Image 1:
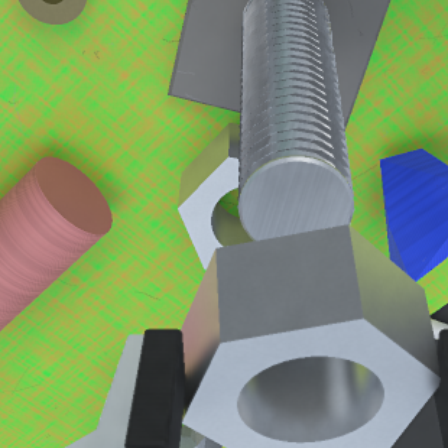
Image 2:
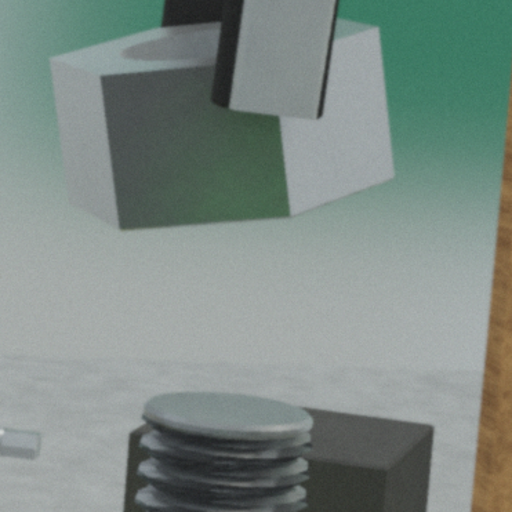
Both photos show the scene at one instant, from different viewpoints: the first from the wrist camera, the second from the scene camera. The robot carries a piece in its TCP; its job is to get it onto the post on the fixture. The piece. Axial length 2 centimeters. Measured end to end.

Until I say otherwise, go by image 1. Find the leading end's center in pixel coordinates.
x=300, y=309

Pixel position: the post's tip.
x=296, y=210

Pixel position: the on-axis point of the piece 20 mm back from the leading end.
x=310, y=400

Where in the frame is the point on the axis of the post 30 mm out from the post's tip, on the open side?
x=301, y=301

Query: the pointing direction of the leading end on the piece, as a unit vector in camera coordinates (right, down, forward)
[-0.07, -0.80, 0.59]

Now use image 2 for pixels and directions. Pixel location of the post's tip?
x=228, y=408

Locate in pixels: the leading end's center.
x=228, y=192

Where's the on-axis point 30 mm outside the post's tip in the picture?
x=246, y=188

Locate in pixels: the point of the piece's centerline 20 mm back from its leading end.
x=211, y=45

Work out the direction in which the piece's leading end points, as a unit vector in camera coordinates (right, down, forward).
[0.13, 0.97, 0.19]

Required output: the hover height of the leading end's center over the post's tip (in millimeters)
29.3 mm

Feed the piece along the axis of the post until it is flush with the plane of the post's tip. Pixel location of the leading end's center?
x=211, y=407

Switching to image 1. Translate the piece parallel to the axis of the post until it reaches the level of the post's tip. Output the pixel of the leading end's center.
x=295, y=220

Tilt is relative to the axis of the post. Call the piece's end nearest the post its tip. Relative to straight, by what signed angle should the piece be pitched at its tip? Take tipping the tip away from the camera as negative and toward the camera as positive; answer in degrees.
-12.1°

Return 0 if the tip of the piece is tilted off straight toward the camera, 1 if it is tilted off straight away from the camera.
0

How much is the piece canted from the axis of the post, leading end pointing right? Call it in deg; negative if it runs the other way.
-2.5

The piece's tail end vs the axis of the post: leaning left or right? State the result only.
Right

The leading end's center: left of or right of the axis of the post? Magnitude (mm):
Left, 0.3 mm

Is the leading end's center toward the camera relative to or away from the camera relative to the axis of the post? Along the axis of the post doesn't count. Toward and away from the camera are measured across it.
Away

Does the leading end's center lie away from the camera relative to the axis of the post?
Yes
